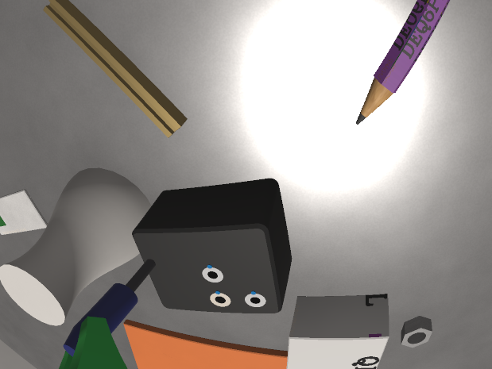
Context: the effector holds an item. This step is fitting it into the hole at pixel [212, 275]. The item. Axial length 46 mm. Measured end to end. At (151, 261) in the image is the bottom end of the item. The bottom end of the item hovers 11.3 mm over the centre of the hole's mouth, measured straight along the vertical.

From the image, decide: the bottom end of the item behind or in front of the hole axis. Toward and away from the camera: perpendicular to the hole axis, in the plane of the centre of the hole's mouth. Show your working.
Tip at (151, 261), hole at (212, 275)
Gap along the axis ≈ 11.3 mm
Pushed straight in, it lands at (163, 243)
Its miss has a component of 7.9 px toward the viewer
Scale that way ≈ 1.68 px/mm
Offset = 7.9 / 1.68 = 4.7 mm
Answer: in front
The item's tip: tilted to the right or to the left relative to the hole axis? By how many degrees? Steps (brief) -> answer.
Tip at (151, 261)
30 mm back along its center line: (104, 317)
If it were straight, that would be at (111, 320)
The difference has a component of 8.2 px to the left
At about 3.06 px/mm, that's 8.2 / 3.06 = 2.7 mm
Its rear end leans asin(2.7 / 30) = 5° that way, so its tip points to the right
Answer: 5° right
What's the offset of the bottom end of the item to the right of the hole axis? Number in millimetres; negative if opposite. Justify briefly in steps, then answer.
Tip at (151, 261), hole at (212, 275)
Gap along the axis ≈ 11.3 mm
Pushed straight in, it lands at (163, 243)
Its miss has a component of 58.2 px to the left
Scale that way ≈ 2.48 px/mm
Offset = 58.2 / 2.48 = 23.5 mm
Answer: -23.5
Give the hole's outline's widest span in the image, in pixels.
11
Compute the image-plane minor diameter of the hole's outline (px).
7
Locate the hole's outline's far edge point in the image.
(210, 278)
